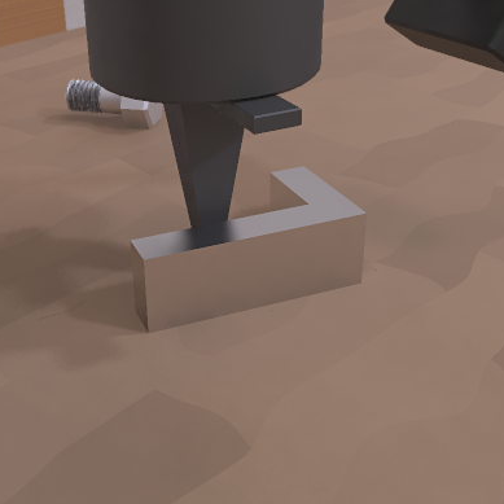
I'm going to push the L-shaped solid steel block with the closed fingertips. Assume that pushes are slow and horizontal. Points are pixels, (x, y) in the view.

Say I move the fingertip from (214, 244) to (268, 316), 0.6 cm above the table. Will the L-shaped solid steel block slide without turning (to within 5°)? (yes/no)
no
